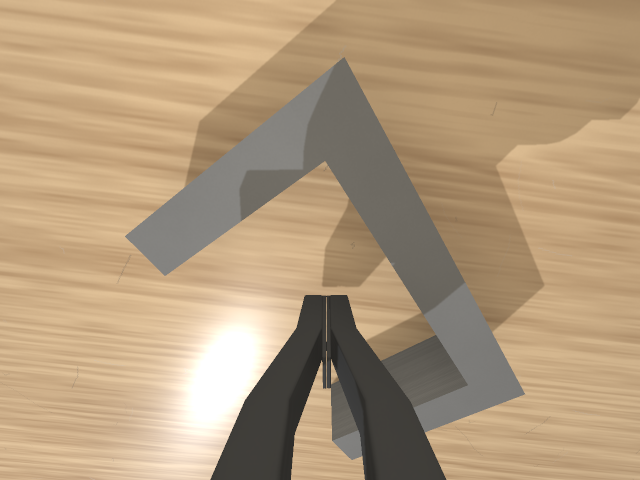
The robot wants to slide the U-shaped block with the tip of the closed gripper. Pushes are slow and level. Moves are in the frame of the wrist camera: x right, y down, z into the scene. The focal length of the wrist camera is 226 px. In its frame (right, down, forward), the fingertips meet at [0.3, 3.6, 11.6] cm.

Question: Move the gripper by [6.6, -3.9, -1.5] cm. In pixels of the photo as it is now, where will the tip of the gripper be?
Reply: [476, 233]

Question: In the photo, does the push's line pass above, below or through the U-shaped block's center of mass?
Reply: Through it

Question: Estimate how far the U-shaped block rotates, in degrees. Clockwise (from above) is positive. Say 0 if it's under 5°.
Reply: 0

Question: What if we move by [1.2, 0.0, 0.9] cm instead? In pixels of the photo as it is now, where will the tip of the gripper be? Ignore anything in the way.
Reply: [346, 305]

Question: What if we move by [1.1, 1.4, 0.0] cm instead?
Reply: [347, 336]

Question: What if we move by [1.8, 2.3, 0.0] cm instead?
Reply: [360, 355]

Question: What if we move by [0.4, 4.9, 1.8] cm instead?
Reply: [332, 383]

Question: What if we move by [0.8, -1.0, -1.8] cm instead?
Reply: [345, 299]
